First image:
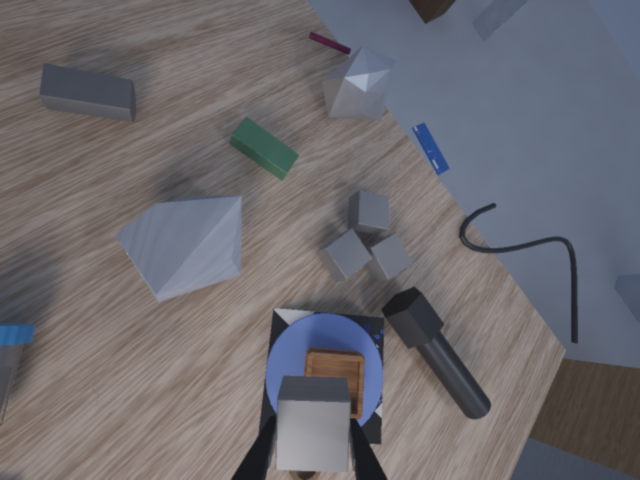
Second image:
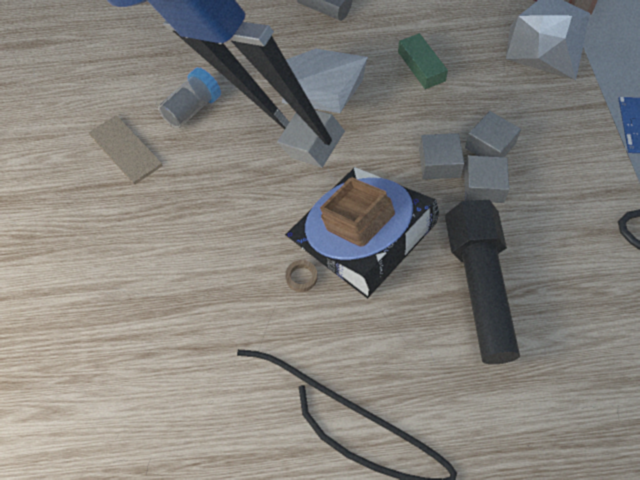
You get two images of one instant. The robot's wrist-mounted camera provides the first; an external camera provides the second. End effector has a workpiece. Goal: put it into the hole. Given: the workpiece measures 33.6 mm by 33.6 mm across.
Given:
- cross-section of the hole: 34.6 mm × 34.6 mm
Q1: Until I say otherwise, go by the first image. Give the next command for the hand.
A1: Tilt the workpiece's back end 2 degrees right and 16 degrees up in the image, pivoting on its leading end. Turn it 3 degrees clockwise, as seen from its back end. Move the workpiece 15.3 mm right. Then guide it straight in.
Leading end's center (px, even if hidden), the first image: [313, 407]
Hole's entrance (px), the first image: [334, 385]
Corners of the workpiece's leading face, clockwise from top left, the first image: [284, 376], [345, 378], [343, 438], [282, 435]
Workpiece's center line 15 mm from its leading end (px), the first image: [313, 425]
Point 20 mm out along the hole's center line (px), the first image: [337, 391]
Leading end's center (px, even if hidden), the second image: [318, 145]
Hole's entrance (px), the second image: [352, 200]
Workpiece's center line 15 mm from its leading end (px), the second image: [308, 134]
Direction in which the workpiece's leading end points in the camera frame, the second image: [0.48, 0.44, 0.75]
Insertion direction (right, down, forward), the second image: [0.30, 0.66, 0.69]
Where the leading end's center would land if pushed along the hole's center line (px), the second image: [338, 195]
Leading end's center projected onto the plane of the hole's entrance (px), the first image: [313, 385]

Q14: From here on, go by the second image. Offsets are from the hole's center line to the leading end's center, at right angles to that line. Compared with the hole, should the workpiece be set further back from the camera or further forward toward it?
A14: Further forward
